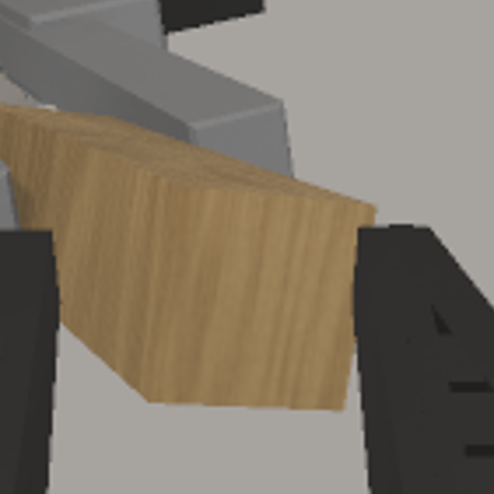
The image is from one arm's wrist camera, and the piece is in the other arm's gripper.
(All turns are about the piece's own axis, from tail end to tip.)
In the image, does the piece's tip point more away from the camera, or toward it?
toward
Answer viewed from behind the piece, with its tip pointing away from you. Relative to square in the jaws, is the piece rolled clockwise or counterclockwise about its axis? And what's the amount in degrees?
counterclockwise, 20°
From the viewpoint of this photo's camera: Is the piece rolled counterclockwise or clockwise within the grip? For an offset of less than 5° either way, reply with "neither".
clockwise
